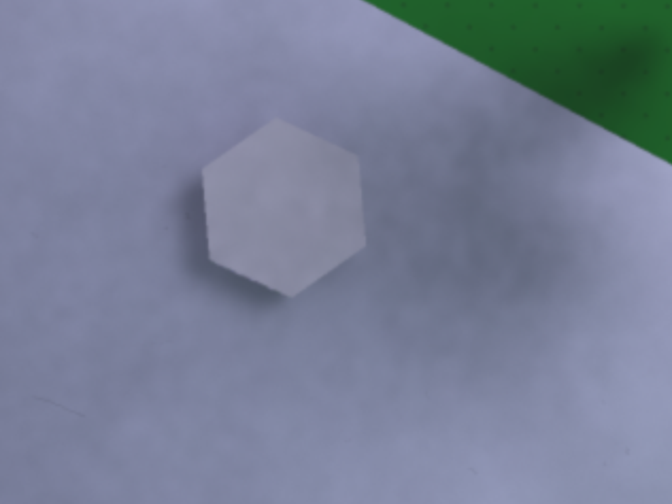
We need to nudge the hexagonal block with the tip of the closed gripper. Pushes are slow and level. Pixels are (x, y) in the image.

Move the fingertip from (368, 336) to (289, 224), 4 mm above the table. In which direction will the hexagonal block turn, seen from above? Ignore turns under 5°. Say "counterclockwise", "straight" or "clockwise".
straight
